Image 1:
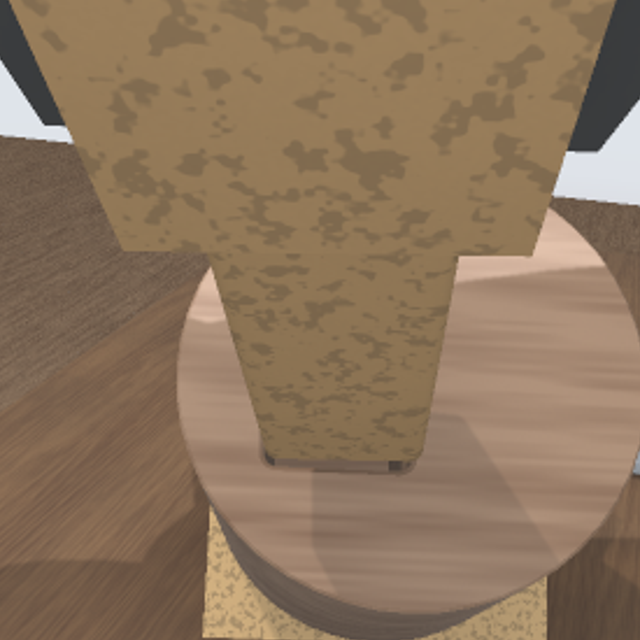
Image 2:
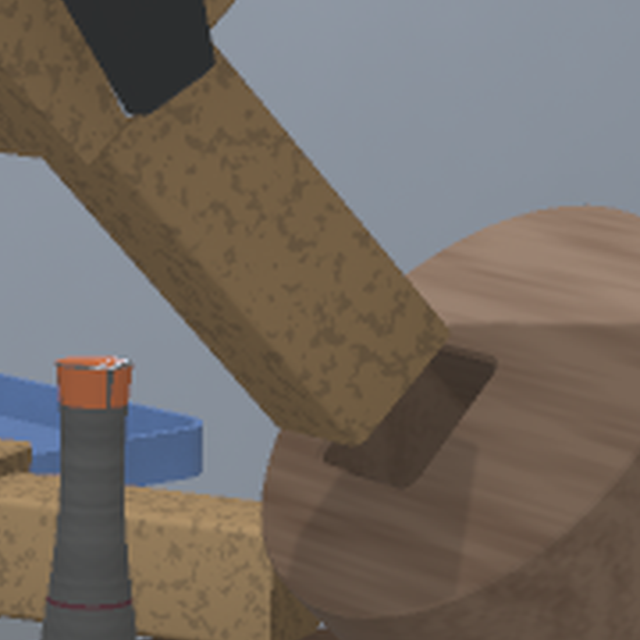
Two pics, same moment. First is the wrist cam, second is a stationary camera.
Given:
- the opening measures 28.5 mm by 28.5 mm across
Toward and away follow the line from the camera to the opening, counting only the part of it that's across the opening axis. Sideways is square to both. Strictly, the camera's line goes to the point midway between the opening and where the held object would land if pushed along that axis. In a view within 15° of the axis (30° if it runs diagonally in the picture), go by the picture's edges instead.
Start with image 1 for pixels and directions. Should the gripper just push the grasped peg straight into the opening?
No. Swing the grasped peg's tail end 4.2 degrees right and 3.4 degrees towards the camera, pivoting on its leading end. Shift the grasped peg 0.8 mm left and 2.1 mm away from the camera. Then slide it straight in.
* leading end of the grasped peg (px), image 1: (345,386)
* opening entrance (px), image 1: (340,396)
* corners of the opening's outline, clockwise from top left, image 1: (270,324), (414,330), (411,470), (263,464)
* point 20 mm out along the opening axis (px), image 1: (345,359)
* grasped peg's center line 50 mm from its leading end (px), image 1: (339,232)
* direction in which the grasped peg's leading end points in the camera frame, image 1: [0.03, 0.24, 0.97]
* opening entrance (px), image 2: (405,410)
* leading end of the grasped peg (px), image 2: (362,379)
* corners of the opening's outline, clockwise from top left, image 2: (402,337), (498,362), (409,486), (315,457)
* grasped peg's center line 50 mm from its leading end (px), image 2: (199,187)
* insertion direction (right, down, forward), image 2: [0.56, 0.60, 0.57]
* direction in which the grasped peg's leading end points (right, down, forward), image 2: [0.56, 0.66, 0.50]
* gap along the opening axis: 12.3 mm
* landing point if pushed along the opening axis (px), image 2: (401,420)
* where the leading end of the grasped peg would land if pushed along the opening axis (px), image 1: (342,407)
